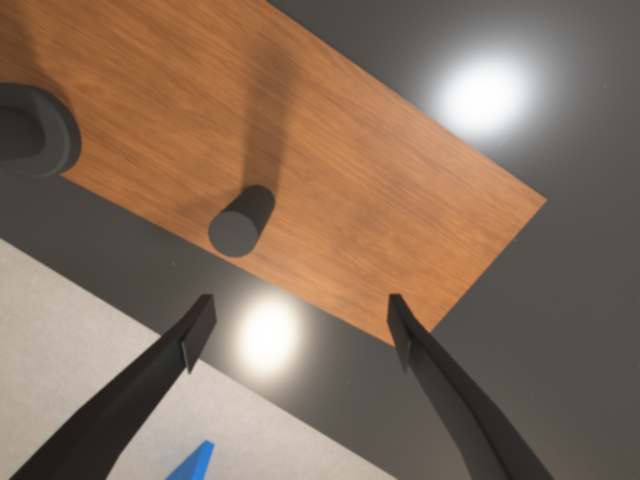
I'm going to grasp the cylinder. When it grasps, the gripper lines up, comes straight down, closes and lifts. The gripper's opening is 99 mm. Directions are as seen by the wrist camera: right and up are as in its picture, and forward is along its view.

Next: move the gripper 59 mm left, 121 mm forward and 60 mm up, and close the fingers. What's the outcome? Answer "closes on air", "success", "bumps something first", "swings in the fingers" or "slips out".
success
